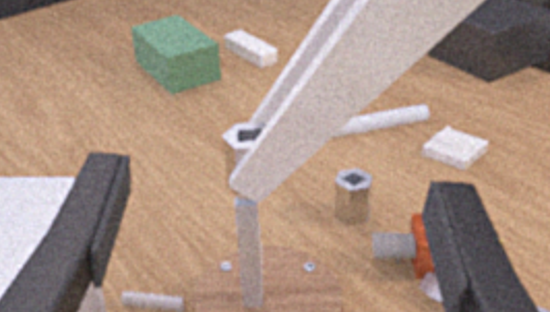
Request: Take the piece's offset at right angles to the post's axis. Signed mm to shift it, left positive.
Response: 2.9 mm
